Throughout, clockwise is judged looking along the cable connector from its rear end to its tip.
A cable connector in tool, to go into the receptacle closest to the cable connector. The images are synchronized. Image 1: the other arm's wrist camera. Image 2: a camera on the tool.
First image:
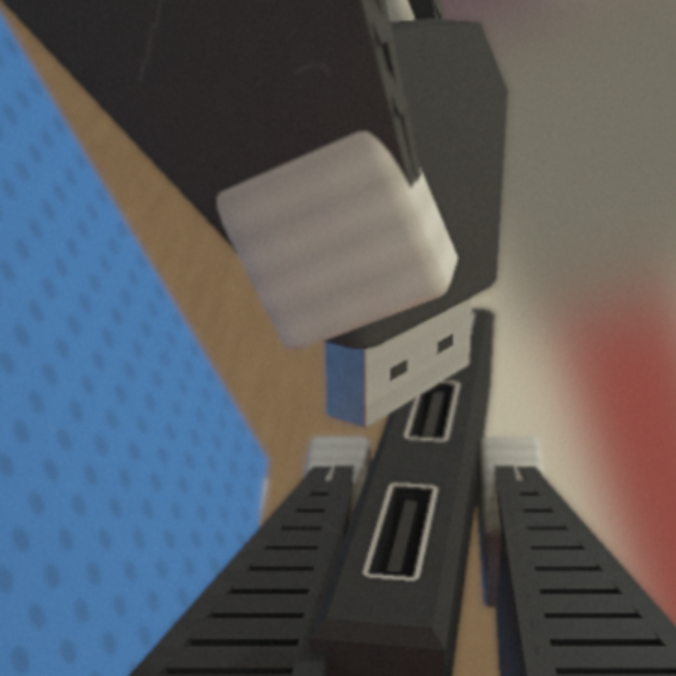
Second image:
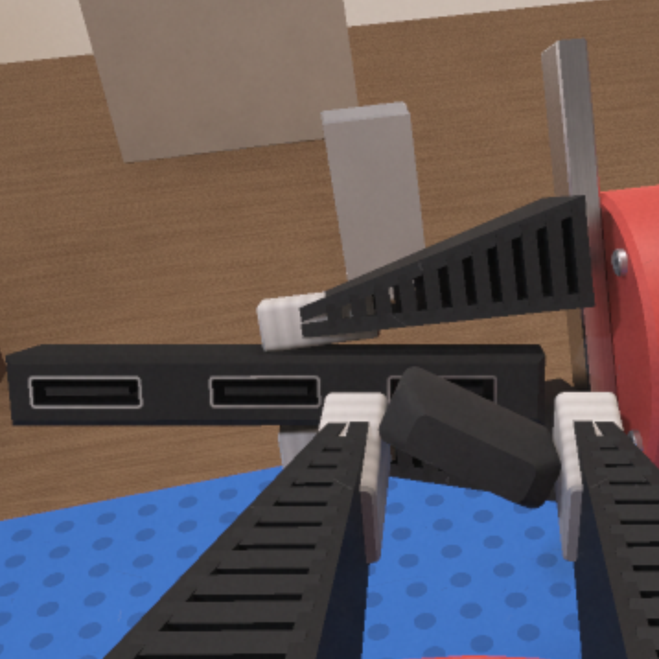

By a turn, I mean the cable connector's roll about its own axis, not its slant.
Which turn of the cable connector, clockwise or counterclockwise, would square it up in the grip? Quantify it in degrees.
counterclockwise, 26°
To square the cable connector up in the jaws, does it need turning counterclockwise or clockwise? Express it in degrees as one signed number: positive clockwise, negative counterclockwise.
-26
